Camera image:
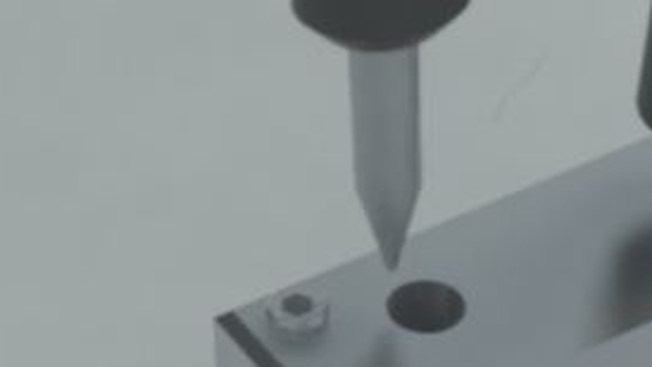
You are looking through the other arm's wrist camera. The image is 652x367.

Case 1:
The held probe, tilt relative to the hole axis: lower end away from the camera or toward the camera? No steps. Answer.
Toward
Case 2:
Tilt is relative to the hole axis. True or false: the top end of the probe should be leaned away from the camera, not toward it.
False
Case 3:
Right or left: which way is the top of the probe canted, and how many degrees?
Left, 4 degrees
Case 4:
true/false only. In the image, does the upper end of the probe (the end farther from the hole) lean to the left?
true
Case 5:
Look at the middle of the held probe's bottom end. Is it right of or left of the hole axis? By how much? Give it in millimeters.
3 mm left
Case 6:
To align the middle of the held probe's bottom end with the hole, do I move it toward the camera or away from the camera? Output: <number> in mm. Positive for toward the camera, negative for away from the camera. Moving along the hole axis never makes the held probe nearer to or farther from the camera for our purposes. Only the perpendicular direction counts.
1
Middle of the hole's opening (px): (426, 306)
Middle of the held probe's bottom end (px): (391, 268)
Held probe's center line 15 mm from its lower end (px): (386, 117)
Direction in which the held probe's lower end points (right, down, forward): [0.10, 0.68, 0.73]
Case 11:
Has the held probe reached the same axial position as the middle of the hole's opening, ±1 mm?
No
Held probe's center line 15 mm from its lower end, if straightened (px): (398, 124)
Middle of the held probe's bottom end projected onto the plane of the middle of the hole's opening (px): (389, 300)
